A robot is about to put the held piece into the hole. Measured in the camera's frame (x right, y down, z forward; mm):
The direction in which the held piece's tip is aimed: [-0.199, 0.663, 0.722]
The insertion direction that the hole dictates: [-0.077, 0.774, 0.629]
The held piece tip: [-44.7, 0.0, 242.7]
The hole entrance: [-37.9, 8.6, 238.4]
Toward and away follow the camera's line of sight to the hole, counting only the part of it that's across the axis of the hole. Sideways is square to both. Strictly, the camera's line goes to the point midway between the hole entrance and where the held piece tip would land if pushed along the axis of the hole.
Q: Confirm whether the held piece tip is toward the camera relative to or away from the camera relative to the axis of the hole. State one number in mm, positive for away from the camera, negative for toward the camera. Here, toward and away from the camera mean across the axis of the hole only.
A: 9.7

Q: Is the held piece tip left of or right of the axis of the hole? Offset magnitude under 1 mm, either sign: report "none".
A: left

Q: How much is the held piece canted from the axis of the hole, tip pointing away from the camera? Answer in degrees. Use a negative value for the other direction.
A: 9

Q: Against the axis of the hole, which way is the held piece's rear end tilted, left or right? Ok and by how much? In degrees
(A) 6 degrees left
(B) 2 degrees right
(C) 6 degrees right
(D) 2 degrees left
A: C
